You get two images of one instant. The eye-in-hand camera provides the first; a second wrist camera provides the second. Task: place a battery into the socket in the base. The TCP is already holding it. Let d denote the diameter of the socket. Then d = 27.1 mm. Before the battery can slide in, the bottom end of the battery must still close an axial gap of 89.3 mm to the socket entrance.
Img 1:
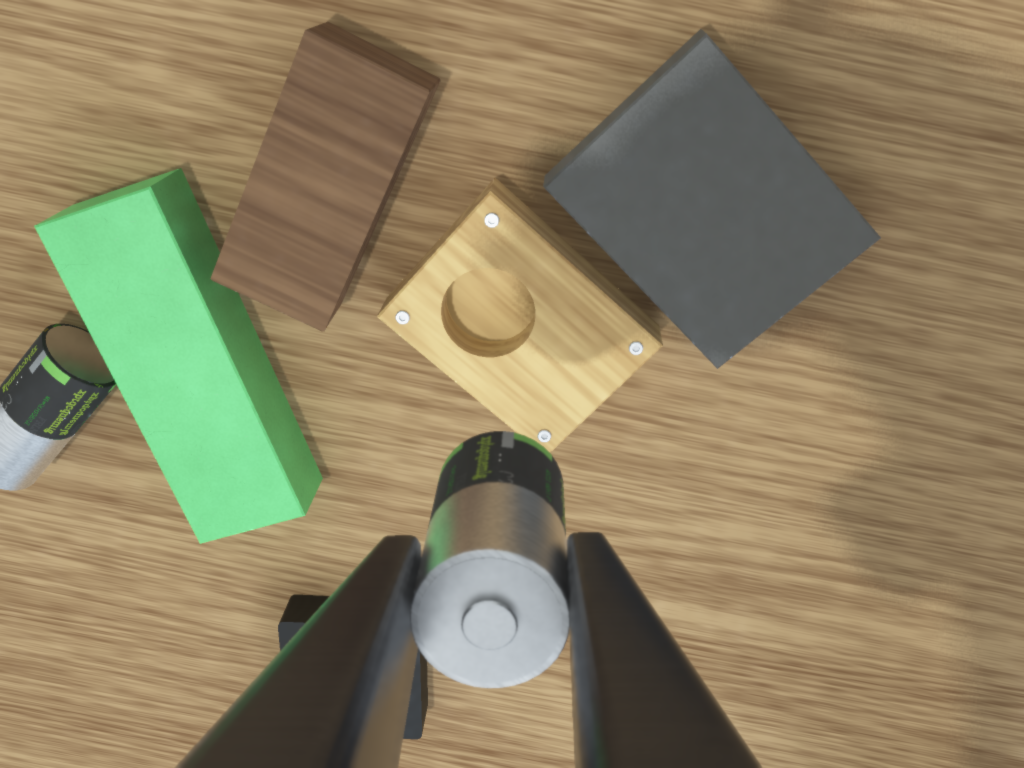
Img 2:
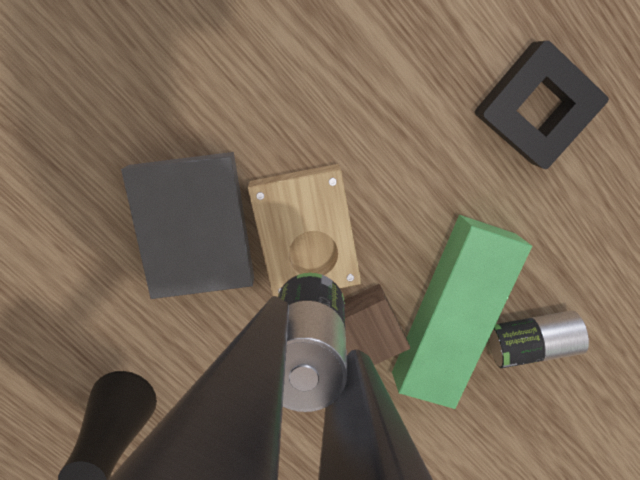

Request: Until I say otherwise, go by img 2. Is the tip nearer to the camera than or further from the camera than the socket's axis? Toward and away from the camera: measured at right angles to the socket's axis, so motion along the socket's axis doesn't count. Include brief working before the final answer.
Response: Img 2: tip at [310, 303], socket at [313, 254]
Img 1: tip at [501, 488], socket at [488, 313]
Let g be the gap along the axis, d the offset away from img 2's camera, and s the offset to the right in img 2
s ≈ -3.5 mm
In img 2 it looks 18.6 mm out along the axis: 0.33 g + 0.95 d + 0.02 s = 18.6
In img 1 it looks 34.5 mm out along the axis: 0.35 g - 0.52 d + 0.78 s = 34.5
Solving: g = 89.4 mm, d = -11.4 mm
Answer: nearer
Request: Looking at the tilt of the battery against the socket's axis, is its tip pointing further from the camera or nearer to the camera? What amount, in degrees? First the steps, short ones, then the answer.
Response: If it were straight, the battery would be seen about 24° from end-on
It's seen about 26° from end-on
Its back end leans 26 - 24 = 2° further from the camera, so its tip points nearer to the camera
Answer: 2° nearer
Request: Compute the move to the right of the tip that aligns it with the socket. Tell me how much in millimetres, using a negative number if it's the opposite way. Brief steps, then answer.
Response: Tip at [310, 303], socket at [313, 254]
Gap along the axis ≈ 89.3 mm
Pushed straight in, it lands at [305, 235]
Its miss has a component of 6.4 px to the left
Scale that way ≈ 1.84 px/mm
Offset = 6.4 / 1.84 = 3.5 mm
Answer: 3.5
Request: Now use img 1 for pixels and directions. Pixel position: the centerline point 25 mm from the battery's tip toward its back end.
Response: [496, 546]
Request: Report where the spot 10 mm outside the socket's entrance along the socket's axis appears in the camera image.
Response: [485, 326]
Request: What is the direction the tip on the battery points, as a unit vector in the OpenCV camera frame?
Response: [0.02, -0.33, 0.94]
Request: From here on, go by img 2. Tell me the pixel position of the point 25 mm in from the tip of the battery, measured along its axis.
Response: [307, 335]
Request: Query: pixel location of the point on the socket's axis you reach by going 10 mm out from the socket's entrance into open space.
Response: [314, 260]
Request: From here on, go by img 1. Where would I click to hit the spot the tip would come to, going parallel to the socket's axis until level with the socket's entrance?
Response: [523, 333]
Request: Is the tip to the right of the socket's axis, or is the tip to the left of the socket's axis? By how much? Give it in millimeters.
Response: 10.9 mm right
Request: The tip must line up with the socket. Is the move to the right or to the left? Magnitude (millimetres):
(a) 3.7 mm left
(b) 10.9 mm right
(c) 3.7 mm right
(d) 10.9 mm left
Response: d
